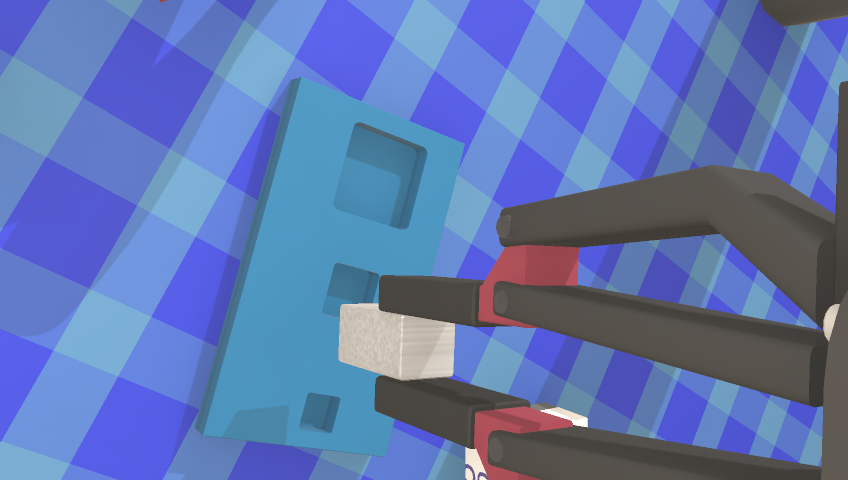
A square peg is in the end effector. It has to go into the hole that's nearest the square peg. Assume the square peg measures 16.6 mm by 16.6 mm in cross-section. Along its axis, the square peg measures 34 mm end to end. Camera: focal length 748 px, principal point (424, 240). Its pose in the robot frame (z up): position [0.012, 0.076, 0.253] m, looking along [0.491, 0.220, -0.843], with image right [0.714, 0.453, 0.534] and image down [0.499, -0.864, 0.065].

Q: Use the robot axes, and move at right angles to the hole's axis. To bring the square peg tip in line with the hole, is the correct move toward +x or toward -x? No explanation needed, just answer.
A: +x
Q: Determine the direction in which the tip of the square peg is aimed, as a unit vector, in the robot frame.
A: [0.01, -0.06, -1.00]
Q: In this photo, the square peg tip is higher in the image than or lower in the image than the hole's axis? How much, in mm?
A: lower, 10 mm
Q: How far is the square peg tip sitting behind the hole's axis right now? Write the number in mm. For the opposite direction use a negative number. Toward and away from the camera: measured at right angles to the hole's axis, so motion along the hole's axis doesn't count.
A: -5
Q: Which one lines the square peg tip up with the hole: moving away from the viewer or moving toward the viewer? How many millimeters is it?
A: away, 5 mm
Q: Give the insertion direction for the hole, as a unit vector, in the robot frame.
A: [0.00, 0.00, -1.00]
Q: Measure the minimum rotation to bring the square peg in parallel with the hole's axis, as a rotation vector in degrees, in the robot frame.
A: [3, 1, 0]
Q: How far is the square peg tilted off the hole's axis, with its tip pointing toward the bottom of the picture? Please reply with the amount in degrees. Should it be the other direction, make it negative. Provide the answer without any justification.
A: 4
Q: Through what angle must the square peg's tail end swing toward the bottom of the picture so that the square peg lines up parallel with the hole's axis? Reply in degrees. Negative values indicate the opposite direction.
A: 4
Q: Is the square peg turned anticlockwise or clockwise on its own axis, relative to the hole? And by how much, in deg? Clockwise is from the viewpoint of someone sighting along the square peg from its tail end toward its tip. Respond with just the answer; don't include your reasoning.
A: anticlockwise, 12°
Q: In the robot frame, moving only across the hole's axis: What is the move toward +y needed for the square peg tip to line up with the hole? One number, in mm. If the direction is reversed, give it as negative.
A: 11
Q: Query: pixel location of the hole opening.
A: (351, 293)
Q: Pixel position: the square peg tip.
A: (364, 331)
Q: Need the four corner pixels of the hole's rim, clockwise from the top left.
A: (335, 261), (380, 274), (367, 324), (321, 314)
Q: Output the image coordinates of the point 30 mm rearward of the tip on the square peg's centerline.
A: (420, 344)
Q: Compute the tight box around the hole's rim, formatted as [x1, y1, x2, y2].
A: [321, 261, 380, 324]
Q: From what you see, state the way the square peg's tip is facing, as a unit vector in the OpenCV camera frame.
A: [-0.55, -0.01, 0.84]
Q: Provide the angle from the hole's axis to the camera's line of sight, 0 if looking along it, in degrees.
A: 28°
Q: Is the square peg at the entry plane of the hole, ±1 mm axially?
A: no
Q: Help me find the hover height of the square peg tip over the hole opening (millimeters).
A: 25 mm
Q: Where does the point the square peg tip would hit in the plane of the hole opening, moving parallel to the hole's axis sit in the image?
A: (328, 319)
